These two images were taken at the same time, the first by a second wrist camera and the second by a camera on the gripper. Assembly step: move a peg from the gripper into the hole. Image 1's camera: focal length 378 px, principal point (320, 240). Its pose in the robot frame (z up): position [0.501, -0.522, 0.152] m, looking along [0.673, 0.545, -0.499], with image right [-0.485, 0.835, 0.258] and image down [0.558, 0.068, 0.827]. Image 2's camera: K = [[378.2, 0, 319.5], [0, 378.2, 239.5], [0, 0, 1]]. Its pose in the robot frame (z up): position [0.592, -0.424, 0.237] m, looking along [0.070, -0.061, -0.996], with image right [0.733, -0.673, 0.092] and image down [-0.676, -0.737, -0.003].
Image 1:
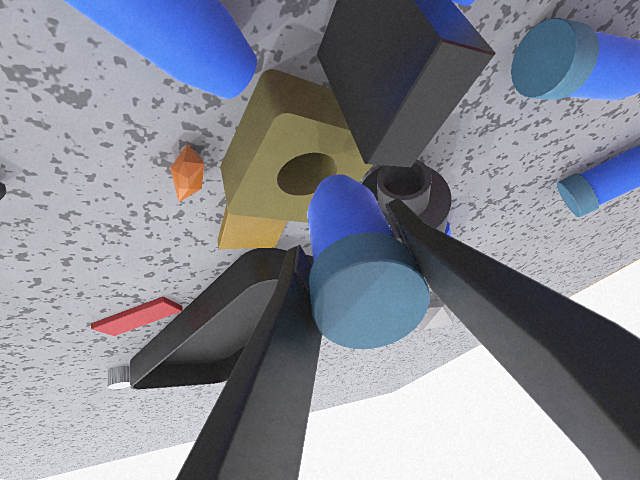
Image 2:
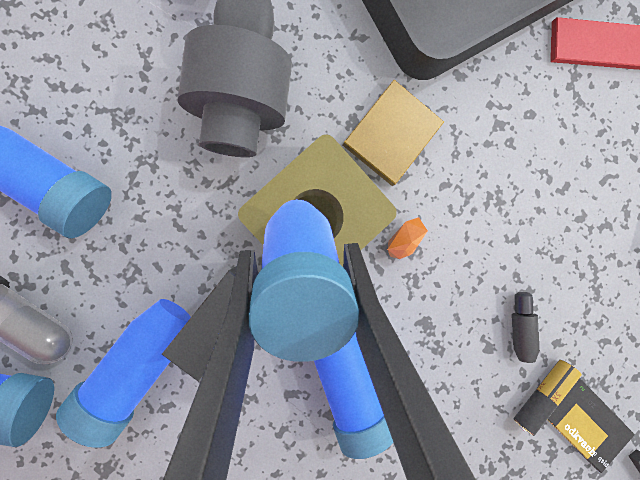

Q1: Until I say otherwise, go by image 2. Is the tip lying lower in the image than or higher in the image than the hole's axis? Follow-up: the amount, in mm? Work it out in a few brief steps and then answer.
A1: Tip at (297, 219), hole at (315, 217)
Gap along the axis ≈ 19.7 mm
Pushed straight in, it lands at (296, 221)
Its miss has a component of 4.3 px down in the image
Scale that way ≈ 1.83 px/mm
Offset = 4.3 / 1.83 = 2.3 mm
Answer: lower, 2.3 mm
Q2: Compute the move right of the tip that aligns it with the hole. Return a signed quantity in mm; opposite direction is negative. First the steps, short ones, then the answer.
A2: Tip at (297, 219), hole at (315, 217)
Gap along the axis ≈ 19.7 mm
Pushed straight in, it lands at (296, 221)
Its miss has a component of 19.7 px left
Scale that way ≈ 1.83 px/mm
Offset = 19.7 / 1.83 = 10.8 mm
Answer: 10.8
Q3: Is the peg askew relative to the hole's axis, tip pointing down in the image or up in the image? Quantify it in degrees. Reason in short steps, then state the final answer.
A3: Tip at (297, 219)
50 mm back along its center line: (301, 274)
If it were straight, that would be at (301, 211)
The difference has a component of 63.5 px down in the image
At about 2.7 px/mm, that's 63.5 / 2.7 = 23.5 mm
Its rear end leans asin(23.5 / 50) = 28° that way, so its tip points up in the image
Answer: up, 28°
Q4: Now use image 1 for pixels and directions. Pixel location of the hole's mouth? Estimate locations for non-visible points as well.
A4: (307, 175)
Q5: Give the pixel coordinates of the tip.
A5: (337, 195)
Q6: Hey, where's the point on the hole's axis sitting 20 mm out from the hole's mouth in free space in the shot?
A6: (317, 206)
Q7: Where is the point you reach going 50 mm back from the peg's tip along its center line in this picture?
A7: (355, 256)
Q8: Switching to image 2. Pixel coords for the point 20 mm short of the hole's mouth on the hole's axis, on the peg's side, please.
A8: (319, 214)
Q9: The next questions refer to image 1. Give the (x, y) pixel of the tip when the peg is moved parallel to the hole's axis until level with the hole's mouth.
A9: (326, 164)
